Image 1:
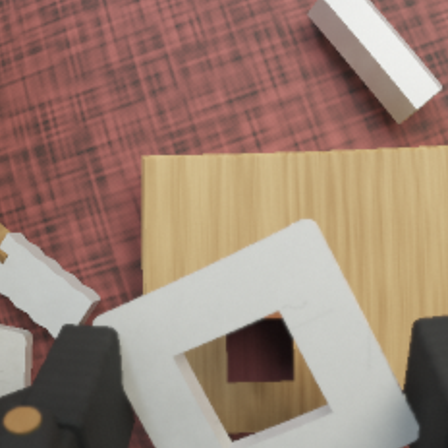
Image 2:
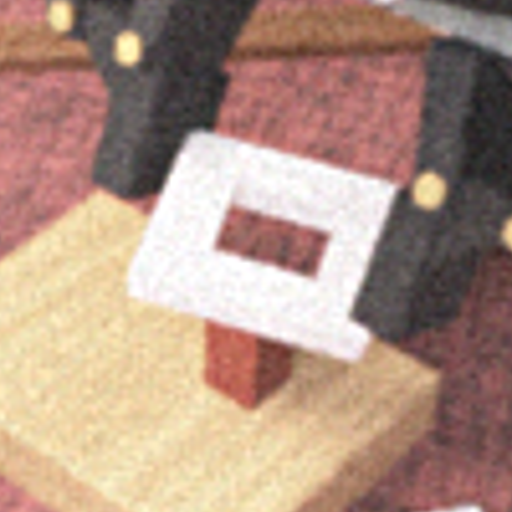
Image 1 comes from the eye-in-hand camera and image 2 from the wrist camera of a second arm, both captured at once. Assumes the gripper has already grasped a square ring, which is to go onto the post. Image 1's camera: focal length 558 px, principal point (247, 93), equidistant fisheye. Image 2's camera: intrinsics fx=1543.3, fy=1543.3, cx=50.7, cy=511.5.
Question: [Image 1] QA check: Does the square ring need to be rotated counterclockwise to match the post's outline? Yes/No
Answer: No
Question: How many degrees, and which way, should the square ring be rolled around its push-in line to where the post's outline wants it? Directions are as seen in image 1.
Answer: 25° clockwise.
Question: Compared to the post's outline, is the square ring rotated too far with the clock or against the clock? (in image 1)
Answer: against
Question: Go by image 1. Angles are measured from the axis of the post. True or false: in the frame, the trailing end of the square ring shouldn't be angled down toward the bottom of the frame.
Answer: True
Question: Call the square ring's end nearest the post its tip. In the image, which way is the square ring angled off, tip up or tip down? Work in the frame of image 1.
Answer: Tip up
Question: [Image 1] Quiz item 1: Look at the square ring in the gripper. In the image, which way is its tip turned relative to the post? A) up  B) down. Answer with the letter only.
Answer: A
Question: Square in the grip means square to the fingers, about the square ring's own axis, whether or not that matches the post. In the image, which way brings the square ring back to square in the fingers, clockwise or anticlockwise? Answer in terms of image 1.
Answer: clockwise
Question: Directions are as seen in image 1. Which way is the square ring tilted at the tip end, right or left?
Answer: Right
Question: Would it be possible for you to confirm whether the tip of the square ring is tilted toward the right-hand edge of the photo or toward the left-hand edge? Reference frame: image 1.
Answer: It is tilted toward the right-hand edge.
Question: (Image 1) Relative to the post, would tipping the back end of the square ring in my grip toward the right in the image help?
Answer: Yes
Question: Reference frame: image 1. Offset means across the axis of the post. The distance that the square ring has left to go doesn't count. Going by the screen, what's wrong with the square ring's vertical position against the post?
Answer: It's low
